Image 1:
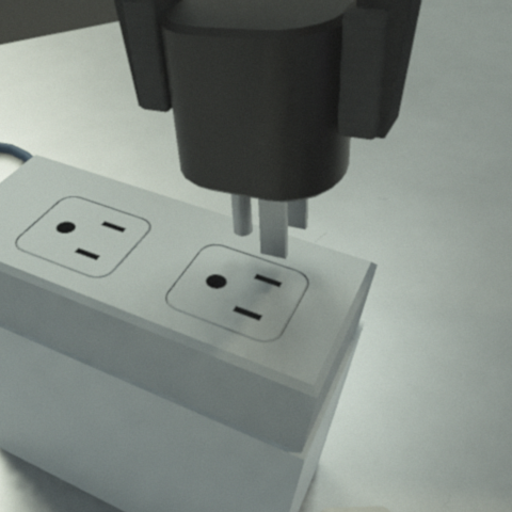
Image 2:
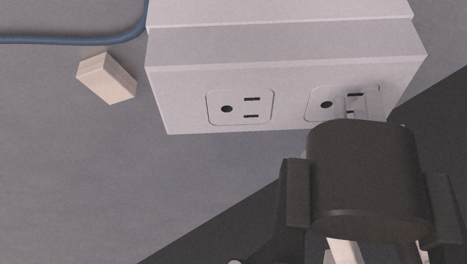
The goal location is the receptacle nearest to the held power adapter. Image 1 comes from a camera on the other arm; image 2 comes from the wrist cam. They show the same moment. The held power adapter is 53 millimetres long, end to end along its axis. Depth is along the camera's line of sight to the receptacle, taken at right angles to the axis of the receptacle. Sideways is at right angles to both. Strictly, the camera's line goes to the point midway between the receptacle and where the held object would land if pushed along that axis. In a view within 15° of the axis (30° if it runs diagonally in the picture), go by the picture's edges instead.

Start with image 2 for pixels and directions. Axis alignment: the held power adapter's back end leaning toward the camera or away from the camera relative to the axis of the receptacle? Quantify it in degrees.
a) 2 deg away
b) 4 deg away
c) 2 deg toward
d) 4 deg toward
d
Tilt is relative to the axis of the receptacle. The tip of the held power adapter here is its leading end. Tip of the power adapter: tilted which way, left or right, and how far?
8° to the right
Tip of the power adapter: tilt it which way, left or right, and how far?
8° to the left
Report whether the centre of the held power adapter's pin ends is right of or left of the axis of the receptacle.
right
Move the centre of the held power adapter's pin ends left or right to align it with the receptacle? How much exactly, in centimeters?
left, 0.59 cm
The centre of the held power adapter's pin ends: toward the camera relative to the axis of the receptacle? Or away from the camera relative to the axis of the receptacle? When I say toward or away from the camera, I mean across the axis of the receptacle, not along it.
toward
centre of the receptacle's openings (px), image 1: (238, 289)
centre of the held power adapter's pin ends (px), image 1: (265, 236)
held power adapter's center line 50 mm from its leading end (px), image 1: (256, 22)
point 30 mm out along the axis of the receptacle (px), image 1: (250, 184)
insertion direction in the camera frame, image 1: [-0.01, 0.70, 0.71]
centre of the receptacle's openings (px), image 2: (339, 104)
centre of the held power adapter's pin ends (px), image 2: (353, 99)
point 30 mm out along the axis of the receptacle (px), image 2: (355, 164)
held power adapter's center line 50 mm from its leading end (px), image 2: (366, 221)
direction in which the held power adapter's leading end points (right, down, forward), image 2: [0.11, -0.83, 0.54]
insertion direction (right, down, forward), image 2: [-0.04, -0.84, 0.54]
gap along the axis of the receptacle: 0.75 cm
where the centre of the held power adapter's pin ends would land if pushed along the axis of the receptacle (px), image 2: (349, 85)
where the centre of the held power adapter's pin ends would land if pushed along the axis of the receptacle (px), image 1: (261, 260)
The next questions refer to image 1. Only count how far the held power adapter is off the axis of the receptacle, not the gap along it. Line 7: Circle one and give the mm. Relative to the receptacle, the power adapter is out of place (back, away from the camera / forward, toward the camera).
Back, away from the camera, 11.8 mm
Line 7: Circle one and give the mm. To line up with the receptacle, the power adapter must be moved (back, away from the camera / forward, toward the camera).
Forward, toward the camera, 11.8 mm
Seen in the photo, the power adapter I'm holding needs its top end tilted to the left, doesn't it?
No
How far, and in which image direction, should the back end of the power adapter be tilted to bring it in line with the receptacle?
8° to the right
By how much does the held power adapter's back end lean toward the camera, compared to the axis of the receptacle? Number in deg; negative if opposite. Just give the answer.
-3
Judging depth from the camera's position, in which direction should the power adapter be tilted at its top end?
Toward the camera's position
